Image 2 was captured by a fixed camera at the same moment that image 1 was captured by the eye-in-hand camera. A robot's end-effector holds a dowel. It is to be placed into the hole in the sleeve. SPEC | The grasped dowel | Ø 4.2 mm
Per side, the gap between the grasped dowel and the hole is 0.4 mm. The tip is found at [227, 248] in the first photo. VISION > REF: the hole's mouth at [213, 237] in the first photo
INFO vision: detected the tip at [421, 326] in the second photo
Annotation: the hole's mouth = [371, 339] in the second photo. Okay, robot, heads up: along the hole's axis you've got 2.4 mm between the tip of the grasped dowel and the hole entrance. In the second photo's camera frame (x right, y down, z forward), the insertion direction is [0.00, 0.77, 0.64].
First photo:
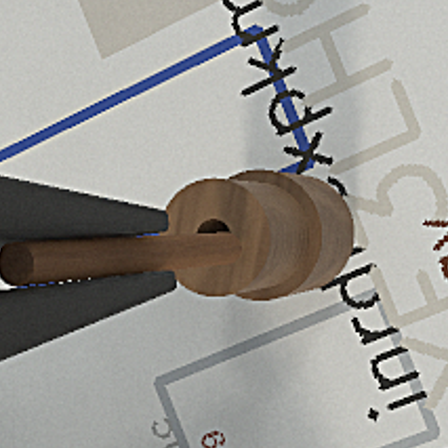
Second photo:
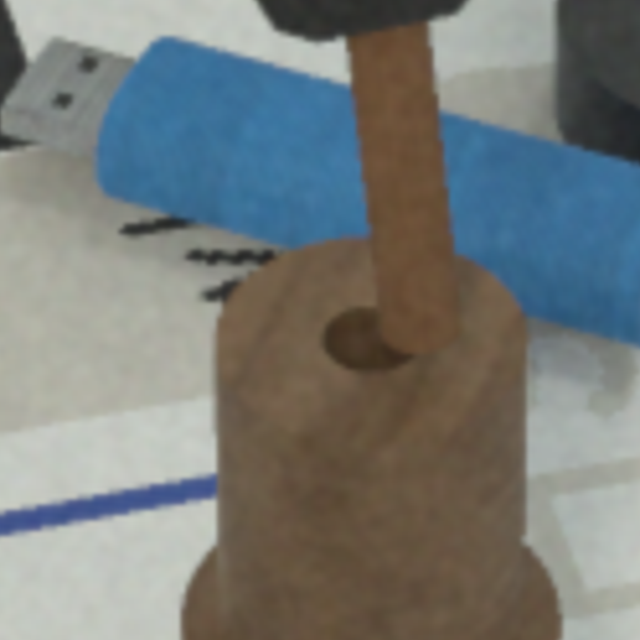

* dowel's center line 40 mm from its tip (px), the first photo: [53, 261]
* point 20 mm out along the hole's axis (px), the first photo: [153, 240]
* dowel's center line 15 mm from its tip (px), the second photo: [395, 98]
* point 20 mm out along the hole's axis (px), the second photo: [371, 36]
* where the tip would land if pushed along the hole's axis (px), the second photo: [421, 361]
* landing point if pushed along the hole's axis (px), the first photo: [233, 247]
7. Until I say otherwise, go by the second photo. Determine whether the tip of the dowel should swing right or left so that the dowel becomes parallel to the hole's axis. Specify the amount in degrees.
left, 5°
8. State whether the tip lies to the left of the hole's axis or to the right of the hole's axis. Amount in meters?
right, 0.003 m
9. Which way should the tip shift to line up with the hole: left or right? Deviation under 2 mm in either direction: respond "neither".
left
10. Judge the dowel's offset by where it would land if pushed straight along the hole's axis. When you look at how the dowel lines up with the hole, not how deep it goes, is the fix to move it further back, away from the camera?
Yes
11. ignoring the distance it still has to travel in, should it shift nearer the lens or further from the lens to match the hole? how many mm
further from the lens, 2 mm
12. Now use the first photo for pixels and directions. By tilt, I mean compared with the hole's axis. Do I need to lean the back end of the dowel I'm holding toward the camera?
Yes.
